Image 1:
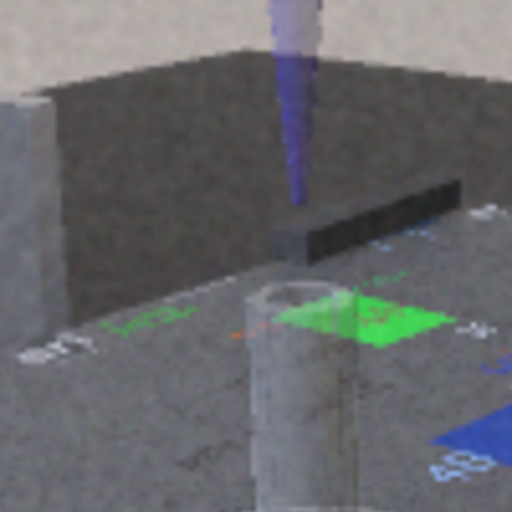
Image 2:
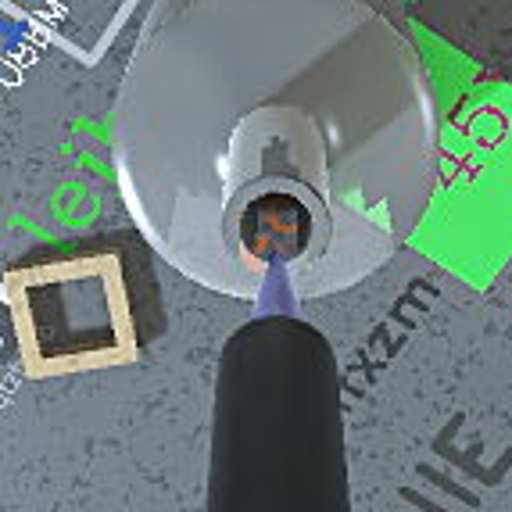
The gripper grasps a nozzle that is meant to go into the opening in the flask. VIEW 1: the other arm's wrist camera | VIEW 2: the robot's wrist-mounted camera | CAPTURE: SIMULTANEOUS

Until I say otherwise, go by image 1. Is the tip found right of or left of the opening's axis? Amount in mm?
right, 0.1 mm
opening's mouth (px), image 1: (301, 295)
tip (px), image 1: (299, 204)
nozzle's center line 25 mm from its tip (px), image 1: (295, 19)
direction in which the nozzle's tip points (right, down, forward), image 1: [0.01, 0.91, 0.42]
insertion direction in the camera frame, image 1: [0.01, 0.91, 0.42]
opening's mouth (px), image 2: (276, 227)
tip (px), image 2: (276, 256)
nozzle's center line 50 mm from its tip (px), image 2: (277, 415)
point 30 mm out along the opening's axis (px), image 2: (275, 304)
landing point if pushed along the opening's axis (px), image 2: (276, 225)
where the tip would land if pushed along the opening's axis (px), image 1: (301, 295)
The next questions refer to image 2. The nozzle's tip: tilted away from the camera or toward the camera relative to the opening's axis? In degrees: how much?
0°
